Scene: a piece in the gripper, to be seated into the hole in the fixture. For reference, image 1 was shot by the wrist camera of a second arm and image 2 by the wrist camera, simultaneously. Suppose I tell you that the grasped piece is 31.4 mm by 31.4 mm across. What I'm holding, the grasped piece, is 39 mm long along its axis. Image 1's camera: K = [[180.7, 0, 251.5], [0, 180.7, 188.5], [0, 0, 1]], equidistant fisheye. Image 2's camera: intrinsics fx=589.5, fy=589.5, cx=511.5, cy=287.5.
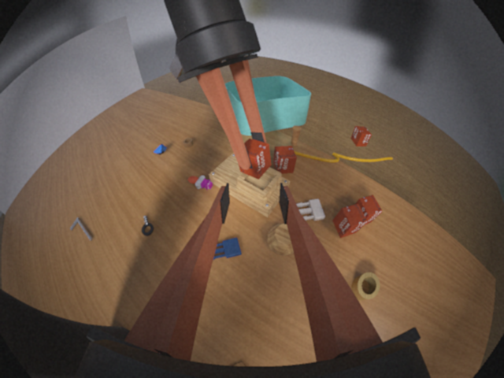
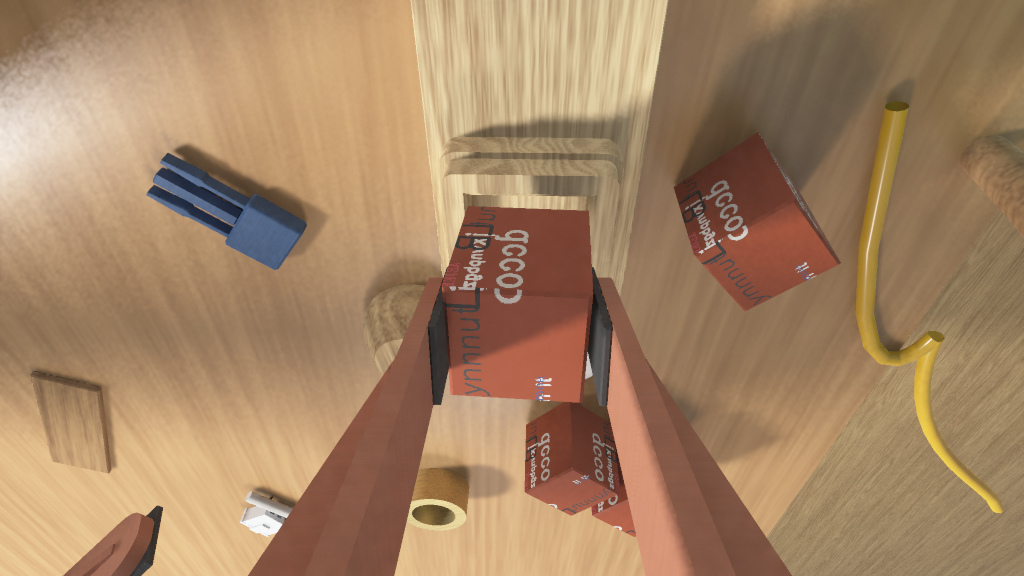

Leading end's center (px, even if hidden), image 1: [255, 168]
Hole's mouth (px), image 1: [259, 176]
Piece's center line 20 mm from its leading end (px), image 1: [253, 158]
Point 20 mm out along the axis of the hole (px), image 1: [259, 167]
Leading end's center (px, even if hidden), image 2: [527, 258]
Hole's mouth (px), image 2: [529, 246]
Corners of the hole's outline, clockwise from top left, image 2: [470, 198], [589, 200], [580, 288], [476, 286]
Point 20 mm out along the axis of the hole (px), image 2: [527, 292]
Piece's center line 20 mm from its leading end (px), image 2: [522, 300]
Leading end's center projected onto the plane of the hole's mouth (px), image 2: [527, 229]
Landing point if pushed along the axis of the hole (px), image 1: [255, 175]
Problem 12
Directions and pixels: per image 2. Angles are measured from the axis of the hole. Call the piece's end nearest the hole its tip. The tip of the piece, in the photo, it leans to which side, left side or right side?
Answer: right
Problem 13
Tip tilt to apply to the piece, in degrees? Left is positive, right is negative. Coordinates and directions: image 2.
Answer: +3°
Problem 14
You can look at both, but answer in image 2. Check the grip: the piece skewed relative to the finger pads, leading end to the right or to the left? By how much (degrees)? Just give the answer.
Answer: 4 degrees right
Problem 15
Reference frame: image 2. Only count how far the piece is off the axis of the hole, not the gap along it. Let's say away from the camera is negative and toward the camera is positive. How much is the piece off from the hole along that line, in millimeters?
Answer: +6.1 mm
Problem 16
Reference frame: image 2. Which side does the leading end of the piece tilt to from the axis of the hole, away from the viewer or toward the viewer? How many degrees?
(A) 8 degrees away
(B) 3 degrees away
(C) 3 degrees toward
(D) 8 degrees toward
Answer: A
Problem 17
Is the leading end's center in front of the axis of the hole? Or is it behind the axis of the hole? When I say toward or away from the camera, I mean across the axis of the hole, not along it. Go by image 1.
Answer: Behind
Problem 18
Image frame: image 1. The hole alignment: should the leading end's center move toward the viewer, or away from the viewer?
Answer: Toward
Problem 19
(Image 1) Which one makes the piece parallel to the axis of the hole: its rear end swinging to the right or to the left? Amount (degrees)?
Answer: 8 degrees right
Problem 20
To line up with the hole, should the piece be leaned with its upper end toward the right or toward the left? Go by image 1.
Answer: Its upper end should be leaned toward the right.
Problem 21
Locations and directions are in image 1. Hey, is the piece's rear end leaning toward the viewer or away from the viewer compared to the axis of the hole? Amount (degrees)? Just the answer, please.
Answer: 2 degrees away
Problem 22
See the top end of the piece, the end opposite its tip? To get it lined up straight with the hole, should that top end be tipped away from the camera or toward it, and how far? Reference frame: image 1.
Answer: Toward the camera, 2 degrees.
